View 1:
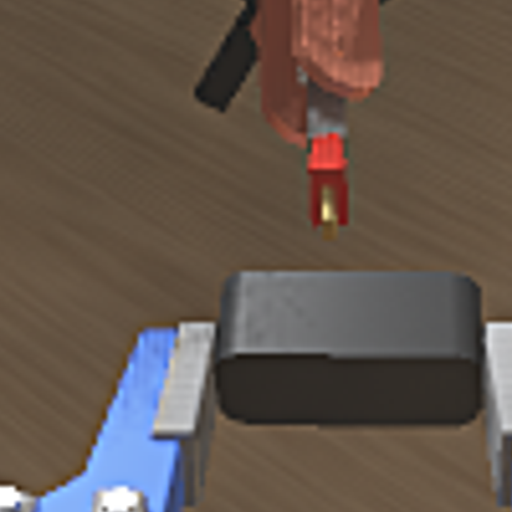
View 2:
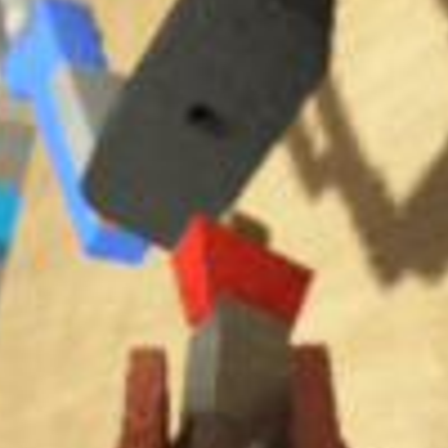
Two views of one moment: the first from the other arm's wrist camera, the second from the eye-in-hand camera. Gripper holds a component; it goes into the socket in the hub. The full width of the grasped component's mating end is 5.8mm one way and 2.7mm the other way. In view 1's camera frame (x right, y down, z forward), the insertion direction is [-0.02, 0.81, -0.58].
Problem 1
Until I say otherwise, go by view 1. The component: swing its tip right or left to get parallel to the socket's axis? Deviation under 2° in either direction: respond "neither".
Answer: Left
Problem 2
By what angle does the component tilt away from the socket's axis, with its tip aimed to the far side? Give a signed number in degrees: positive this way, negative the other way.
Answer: -3
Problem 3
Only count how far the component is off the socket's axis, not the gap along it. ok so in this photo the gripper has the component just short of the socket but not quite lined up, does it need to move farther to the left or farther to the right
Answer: farther to the right
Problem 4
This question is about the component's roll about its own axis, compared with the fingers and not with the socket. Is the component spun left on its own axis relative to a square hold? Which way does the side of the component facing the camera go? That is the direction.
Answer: Yes
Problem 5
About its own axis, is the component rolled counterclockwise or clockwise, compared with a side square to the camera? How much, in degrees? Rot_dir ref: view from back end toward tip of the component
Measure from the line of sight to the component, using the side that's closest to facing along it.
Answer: Hard to tell from this view: somewhere between 40° clockwise and 15° counterclockwise. A closer look or another angle would help.
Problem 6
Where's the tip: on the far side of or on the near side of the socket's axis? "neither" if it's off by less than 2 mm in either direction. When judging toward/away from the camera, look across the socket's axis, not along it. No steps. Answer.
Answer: Far side
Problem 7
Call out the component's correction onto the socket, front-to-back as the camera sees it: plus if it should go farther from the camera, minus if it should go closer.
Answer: -5.9 mm
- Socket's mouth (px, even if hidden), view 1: (344, 313)
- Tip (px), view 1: (329, 230)
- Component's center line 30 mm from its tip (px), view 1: (326, 117)
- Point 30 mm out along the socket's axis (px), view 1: (349, 176)
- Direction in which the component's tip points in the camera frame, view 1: [0.03, 0.78, -0.62]
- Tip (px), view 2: (245, 223)
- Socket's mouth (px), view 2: (211, 122)
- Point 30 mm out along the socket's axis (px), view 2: (177, 259)
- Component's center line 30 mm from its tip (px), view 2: (236, 398)
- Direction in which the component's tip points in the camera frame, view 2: [0.07, -0.46, 0.89]
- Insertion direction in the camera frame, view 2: [0.15, -0.47, 0.87]
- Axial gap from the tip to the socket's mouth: 2.24 cm
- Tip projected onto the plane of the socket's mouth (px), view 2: (263, 124)
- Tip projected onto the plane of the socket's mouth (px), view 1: (324, 333)
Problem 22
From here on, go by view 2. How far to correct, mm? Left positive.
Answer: 6.5 mm
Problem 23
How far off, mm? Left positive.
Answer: -6.5 mm
